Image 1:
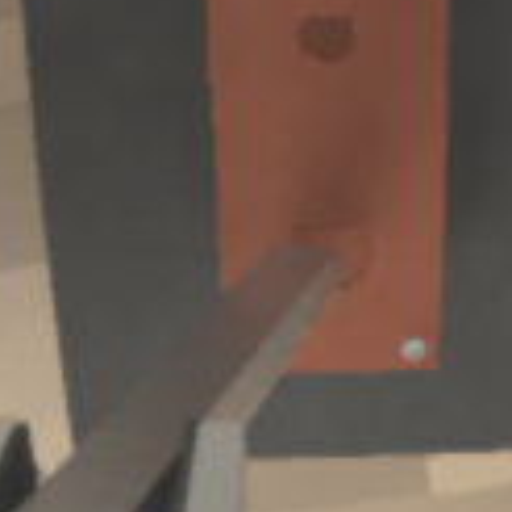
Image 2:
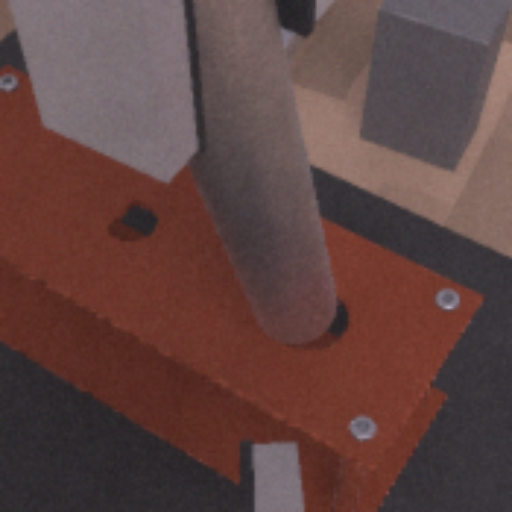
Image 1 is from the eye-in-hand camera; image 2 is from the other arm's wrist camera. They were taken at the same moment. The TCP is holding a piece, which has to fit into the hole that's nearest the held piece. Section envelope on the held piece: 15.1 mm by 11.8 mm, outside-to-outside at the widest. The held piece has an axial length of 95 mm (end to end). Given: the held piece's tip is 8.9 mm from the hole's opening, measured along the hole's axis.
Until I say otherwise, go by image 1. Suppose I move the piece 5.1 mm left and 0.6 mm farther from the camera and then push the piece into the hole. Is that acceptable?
Not yet. That move goes the wrong way. Tilt the piece's back end 17° right and 2° farther from the camera, pivoting on its leading end. Move the piece 5.1 mm right and 0.6 mm farther from the camera. Then guide it straight in.
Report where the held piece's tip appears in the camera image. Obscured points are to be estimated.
(305, 267)
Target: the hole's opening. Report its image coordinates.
(330, 251)
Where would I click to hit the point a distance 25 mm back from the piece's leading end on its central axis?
(263, 318)
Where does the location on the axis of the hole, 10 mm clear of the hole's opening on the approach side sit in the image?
(333, 269)
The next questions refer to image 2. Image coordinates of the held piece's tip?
(295, 304)
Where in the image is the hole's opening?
(308, 313)
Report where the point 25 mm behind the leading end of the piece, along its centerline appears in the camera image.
(276, 247)
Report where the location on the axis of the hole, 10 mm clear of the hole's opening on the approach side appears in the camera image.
(311, 282)
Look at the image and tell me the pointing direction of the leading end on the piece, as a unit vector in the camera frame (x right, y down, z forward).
[0.19, 0.30, 0.93]
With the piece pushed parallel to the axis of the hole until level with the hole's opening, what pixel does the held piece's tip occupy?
(293, 332)
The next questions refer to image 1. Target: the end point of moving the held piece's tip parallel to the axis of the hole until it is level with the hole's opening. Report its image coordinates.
(304, 250)
